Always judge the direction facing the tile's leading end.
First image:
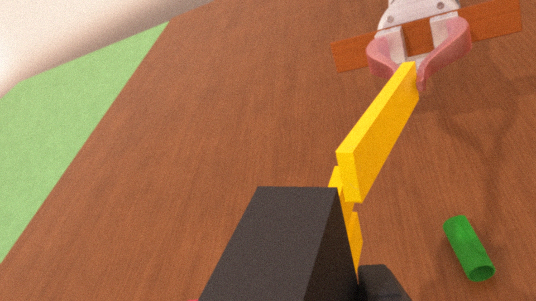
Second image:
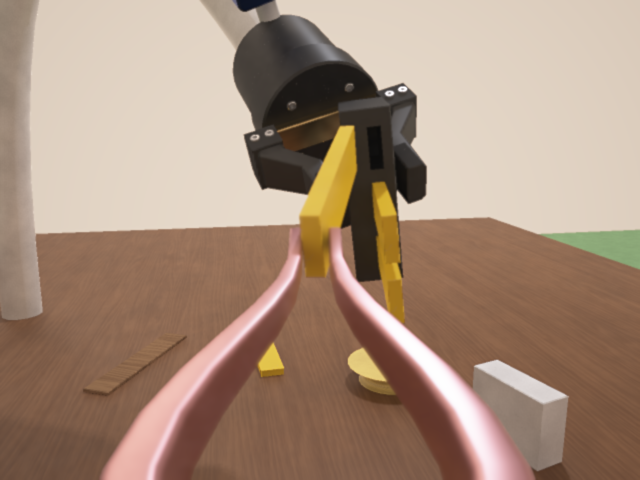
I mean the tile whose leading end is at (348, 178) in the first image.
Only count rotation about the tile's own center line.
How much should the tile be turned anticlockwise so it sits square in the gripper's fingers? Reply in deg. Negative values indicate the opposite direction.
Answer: 5
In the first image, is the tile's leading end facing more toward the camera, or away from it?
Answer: Toward
